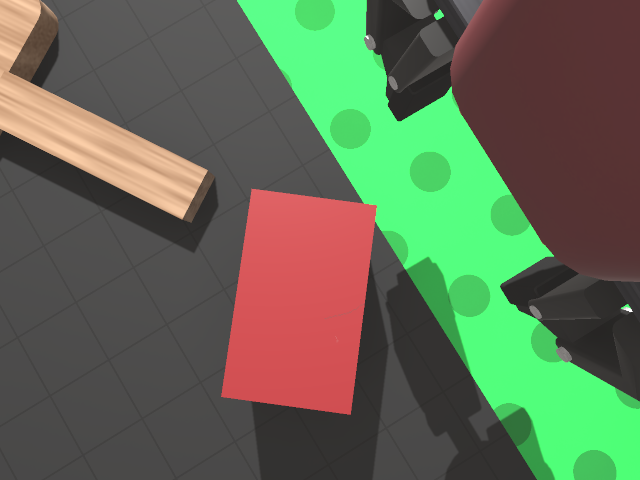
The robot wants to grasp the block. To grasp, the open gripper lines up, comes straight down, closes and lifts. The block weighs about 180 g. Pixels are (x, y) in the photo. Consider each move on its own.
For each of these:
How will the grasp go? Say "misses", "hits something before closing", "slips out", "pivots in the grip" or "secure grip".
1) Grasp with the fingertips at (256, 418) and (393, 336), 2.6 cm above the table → slips out
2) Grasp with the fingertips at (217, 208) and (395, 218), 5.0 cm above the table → secure grip
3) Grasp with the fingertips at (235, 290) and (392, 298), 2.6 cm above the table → secure grip
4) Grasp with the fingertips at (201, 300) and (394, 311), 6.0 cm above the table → misses
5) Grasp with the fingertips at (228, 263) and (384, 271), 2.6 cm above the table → secure grip
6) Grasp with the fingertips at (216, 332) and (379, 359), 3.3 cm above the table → secure grip
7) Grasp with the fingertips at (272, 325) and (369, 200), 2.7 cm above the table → hits something before closing
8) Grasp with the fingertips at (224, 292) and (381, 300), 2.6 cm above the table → secure grip
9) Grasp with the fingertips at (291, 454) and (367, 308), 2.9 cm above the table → hits something before closing
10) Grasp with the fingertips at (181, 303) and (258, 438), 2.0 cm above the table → slips out
